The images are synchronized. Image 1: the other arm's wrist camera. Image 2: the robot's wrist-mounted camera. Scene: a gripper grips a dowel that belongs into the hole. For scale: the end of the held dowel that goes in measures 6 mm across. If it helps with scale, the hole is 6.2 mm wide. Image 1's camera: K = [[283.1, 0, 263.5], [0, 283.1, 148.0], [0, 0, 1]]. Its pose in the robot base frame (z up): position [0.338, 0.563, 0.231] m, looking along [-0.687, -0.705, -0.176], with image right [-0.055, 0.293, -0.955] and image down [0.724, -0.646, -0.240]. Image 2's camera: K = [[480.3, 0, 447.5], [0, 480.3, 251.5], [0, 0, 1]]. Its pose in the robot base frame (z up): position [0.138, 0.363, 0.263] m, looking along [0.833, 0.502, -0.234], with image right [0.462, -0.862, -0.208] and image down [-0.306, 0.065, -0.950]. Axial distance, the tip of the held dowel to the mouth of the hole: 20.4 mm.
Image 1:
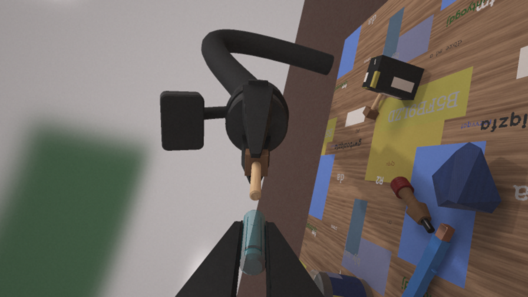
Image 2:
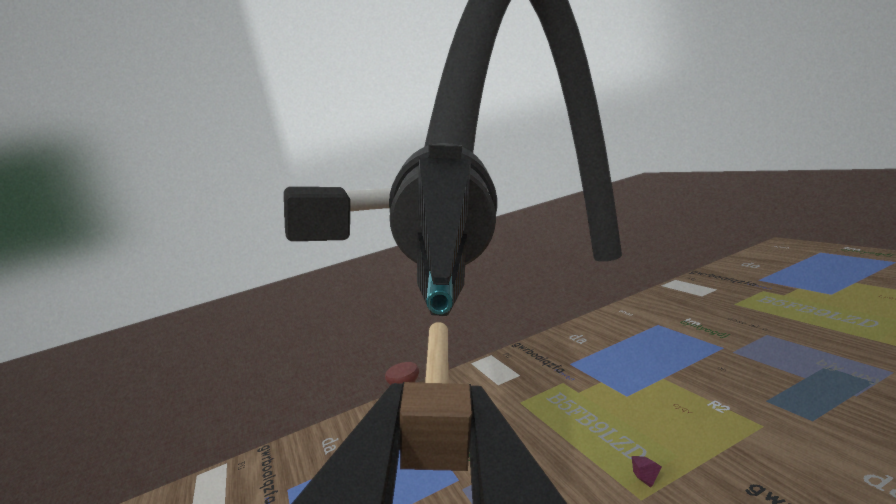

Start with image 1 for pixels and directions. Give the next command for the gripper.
It's lined up and straight, so guide it straight in.
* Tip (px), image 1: (255, 196)
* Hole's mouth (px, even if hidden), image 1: (254, 218)
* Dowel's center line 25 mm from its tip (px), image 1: (256, 175)
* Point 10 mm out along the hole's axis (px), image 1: (254, 207)
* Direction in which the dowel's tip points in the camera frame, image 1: [0.01, 0.33, -0.95]
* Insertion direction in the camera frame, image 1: [0.01, 0.33, -0.95]
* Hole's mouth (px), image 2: (439, 302)
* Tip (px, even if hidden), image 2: (438, 329)
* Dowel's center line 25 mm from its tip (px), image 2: (437, 373)
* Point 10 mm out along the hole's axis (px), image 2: (439, 315)
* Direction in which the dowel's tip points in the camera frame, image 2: [0.00, -0.32, 0.95]
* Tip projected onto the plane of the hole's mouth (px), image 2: (439, 302)
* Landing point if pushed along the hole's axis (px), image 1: (254, 218)
